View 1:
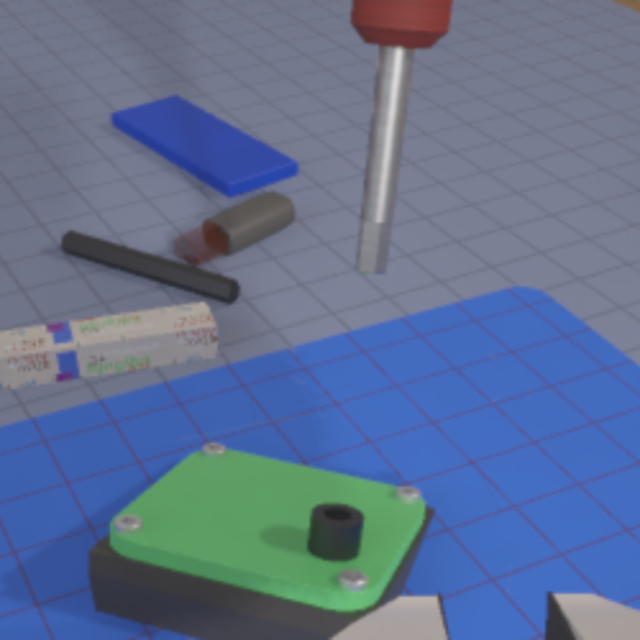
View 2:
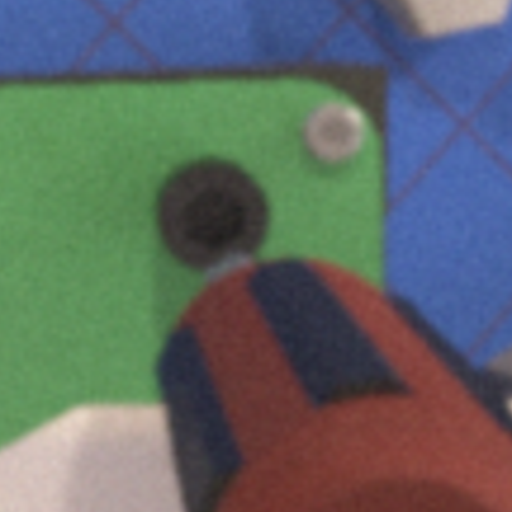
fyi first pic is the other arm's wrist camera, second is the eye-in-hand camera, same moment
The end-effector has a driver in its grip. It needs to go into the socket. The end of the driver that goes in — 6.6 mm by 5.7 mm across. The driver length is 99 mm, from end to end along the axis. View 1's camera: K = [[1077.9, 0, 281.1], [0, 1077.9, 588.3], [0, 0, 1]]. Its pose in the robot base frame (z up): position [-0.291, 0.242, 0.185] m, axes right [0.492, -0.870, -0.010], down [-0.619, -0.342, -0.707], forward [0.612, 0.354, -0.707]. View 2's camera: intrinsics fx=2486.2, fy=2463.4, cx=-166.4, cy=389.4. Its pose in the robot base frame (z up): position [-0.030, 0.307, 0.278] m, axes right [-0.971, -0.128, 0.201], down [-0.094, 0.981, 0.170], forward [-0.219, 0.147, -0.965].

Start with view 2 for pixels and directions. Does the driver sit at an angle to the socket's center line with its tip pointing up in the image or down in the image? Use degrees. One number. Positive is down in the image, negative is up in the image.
0

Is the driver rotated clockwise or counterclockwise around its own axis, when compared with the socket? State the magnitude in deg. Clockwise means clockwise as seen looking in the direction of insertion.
0°

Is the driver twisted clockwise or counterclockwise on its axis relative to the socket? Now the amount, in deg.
0°

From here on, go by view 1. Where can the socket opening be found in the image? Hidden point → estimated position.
(337, 514)

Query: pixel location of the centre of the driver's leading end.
(370, 271)

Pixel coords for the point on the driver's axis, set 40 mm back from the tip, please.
(396, 49)

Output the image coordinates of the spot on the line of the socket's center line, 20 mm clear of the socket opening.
(348, 430)

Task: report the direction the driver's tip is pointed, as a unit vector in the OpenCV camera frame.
[-0.08, 0.87, 0.49]

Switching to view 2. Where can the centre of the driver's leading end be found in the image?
(238, 289)

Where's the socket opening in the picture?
(214, 218)

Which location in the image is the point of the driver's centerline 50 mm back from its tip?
(297, 400)

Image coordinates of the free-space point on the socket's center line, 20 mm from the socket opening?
(227, 241)

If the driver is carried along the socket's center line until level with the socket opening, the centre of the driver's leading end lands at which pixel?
(200, 219)

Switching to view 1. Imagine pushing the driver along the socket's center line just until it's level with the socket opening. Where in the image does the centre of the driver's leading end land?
(339, 511)

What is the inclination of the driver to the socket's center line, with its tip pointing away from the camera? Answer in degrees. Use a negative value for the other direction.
0

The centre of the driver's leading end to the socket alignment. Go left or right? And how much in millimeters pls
Left, 0.4 mm

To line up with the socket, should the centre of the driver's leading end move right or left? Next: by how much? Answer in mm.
Left, 0.4 mm
